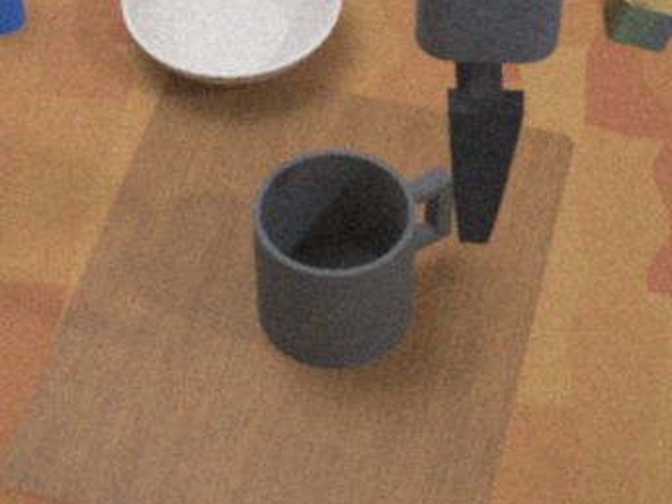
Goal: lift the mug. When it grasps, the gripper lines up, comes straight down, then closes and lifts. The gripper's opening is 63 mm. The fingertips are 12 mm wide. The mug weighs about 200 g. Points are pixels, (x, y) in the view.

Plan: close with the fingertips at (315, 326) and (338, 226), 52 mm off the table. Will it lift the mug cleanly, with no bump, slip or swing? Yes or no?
Yes
